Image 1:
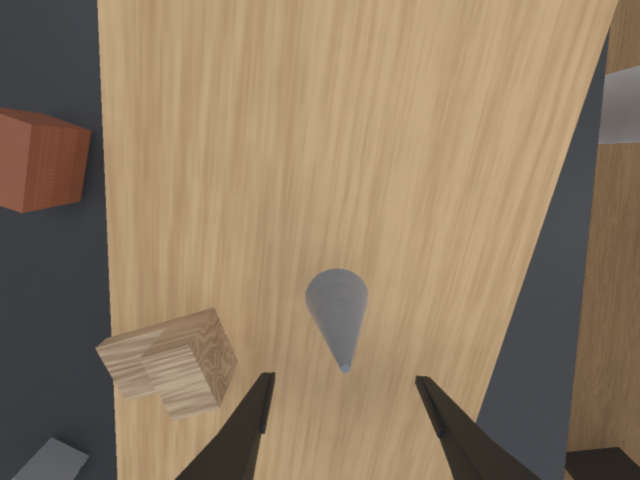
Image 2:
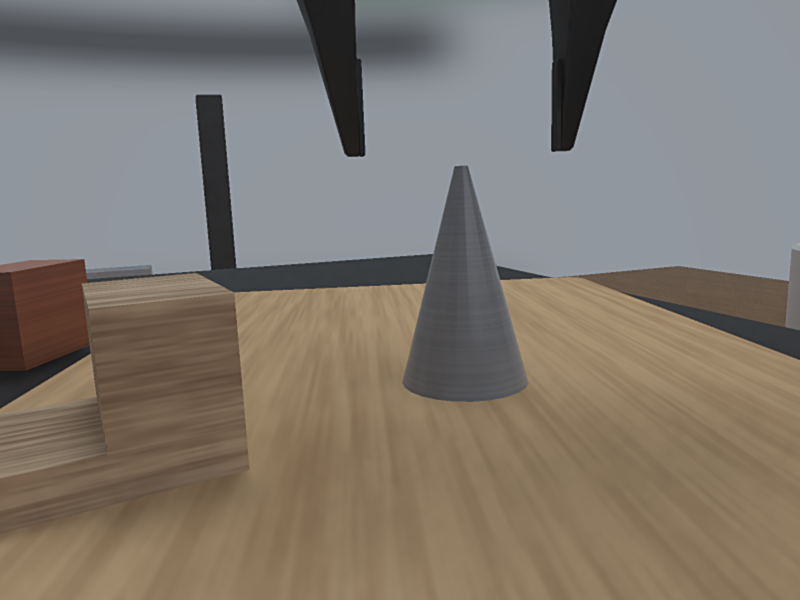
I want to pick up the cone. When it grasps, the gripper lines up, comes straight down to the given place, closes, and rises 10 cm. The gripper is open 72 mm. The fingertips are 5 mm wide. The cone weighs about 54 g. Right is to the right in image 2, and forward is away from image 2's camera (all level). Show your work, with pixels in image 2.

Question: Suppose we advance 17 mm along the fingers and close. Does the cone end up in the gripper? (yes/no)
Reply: Open fingertips: (367, 204) and (553, 196)
Their height above the table: 71 mm
Way in: clear.
The fingers overlap it by 13 mm from their tips.
Width at the pads: 11 mm
Once gripped, the pads press on it about 15° from head-on.
Weight: about 54 g
Center of mass: (463, 323), 2 mm horizontally from the middle of where it's gripped
The pads can hold that.
Answer: yes
